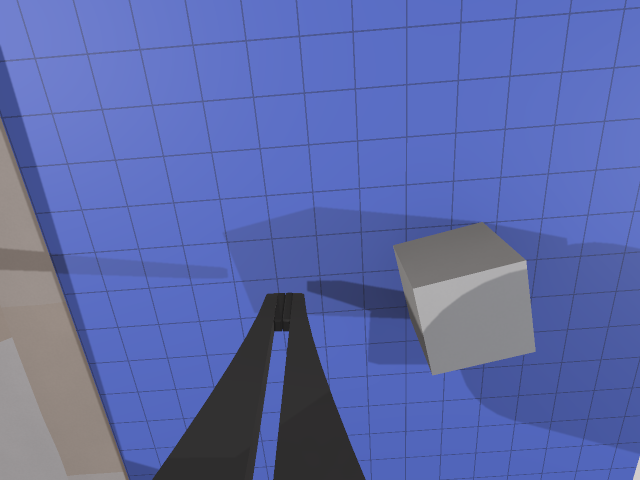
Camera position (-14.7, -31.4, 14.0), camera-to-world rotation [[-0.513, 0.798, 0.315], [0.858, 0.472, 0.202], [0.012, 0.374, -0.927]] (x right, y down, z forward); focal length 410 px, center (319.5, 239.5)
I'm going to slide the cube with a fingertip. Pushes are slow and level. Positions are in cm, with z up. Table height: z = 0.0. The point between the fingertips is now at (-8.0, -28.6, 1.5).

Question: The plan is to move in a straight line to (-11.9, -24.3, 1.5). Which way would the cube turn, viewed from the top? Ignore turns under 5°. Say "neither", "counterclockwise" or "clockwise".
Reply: clockwise

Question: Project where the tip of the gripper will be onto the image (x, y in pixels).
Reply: (452, 268)

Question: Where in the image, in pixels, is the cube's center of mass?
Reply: (458, 294)

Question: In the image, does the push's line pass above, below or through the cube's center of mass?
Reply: Above it
